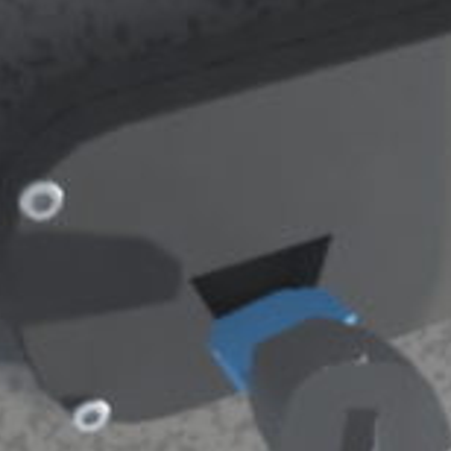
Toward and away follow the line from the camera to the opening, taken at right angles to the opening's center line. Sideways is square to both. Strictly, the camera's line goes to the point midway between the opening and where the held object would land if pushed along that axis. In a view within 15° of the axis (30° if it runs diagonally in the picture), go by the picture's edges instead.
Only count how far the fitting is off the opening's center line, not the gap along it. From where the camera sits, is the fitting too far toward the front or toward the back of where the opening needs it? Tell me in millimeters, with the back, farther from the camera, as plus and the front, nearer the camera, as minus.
-2 mm
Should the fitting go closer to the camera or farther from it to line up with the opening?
Farther
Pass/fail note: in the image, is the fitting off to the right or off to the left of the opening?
Off to the left
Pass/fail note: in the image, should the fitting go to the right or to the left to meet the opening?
To the right
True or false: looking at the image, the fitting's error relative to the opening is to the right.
False
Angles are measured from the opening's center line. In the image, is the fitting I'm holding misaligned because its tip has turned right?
No
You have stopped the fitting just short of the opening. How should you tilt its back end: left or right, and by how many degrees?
Left, 7.5°
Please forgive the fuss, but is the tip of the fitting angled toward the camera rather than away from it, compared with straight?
Yes
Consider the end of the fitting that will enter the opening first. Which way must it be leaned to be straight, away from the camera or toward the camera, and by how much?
Away from the camera, 9.5°
